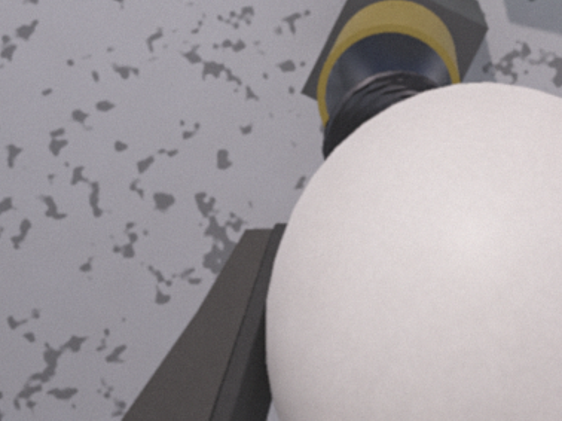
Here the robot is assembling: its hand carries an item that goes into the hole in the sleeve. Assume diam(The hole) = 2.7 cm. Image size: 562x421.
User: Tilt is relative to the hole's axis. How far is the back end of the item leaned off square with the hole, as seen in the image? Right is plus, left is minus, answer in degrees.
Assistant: 13°
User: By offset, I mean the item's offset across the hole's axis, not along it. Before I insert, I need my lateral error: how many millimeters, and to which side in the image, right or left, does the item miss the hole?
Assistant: 1.7 mm, right
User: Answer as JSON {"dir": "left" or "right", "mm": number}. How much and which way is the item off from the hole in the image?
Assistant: {"dir": "right", "mm": 1.7}
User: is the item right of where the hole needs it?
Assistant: yes
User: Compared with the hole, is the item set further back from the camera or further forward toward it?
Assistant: Further back
